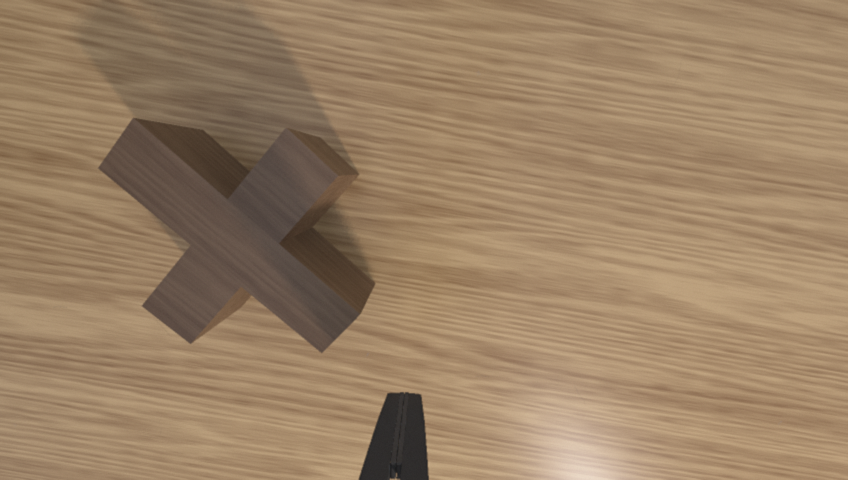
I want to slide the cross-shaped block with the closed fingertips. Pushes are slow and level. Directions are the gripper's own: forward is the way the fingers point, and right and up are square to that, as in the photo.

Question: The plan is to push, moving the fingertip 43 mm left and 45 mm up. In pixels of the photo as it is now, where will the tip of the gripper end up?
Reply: (296, 294)

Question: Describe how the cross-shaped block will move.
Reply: It slides along with almost no turn.

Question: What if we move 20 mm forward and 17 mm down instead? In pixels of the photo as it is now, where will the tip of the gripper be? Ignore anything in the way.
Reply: (407, 400)

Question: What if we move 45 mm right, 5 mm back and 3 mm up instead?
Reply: (514, 406)
